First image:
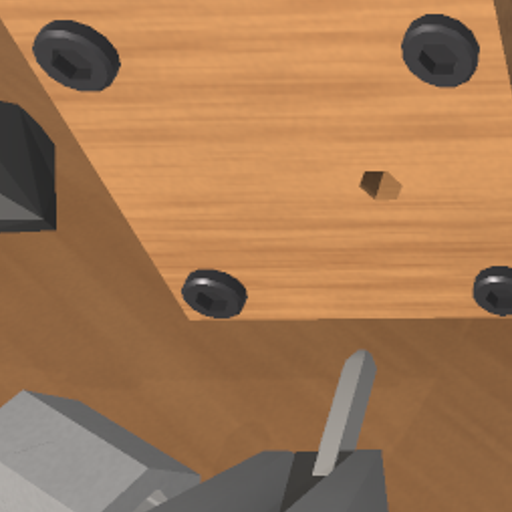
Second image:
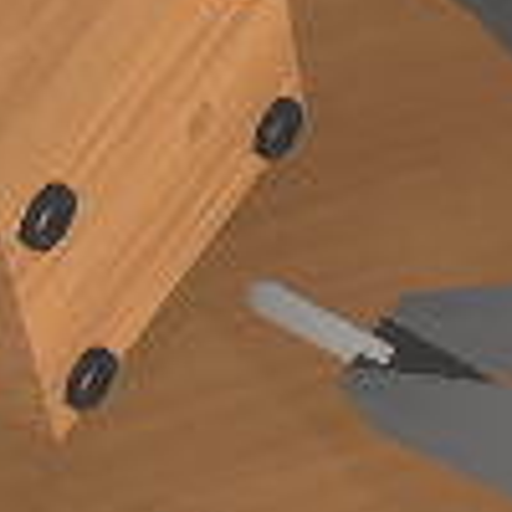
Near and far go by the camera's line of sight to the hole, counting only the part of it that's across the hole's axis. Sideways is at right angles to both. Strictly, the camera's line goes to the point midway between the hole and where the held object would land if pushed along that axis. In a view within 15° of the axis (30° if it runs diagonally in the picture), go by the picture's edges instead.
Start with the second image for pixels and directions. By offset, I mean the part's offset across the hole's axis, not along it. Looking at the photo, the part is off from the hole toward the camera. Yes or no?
No

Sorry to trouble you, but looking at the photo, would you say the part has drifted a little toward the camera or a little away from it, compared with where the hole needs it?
away

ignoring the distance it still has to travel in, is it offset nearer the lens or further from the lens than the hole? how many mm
further from the lens, 15 mm

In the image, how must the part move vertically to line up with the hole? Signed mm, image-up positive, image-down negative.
+12 mm

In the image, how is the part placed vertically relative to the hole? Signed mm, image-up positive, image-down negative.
-12 mm

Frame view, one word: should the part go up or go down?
up
